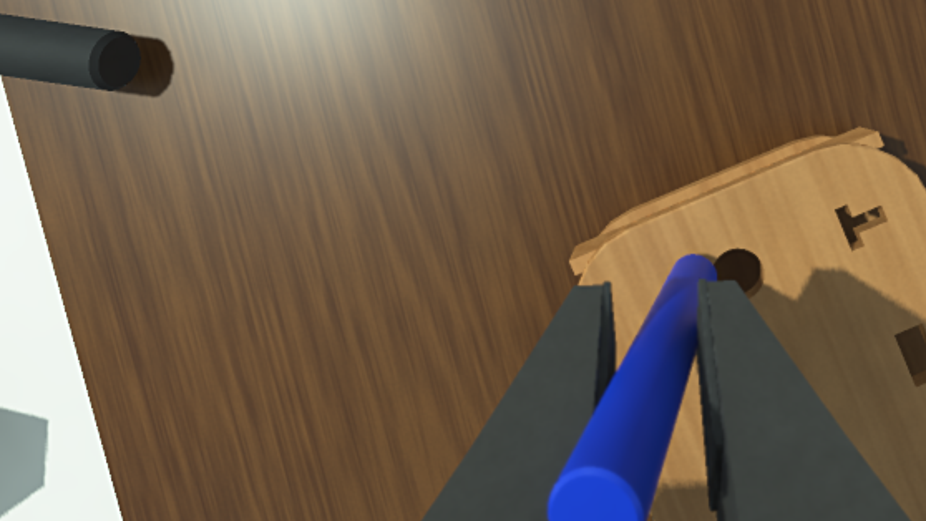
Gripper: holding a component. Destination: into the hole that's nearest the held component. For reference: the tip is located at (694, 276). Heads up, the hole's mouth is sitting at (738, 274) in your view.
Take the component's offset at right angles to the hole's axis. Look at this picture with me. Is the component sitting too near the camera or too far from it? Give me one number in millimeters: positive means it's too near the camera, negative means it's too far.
+3.1 mm
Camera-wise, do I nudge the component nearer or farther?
farther
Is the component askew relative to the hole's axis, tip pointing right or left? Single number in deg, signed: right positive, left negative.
11.0
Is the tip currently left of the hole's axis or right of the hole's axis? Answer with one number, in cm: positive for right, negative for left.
-0.77
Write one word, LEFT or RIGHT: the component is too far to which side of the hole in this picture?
LEFT
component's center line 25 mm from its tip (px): (671, 331)
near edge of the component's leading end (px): (688, 256)
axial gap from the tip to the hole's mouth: 0.24 cm
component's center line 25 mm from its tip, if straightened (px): (706, 330)
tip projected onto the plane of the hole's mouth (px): (693, 272)
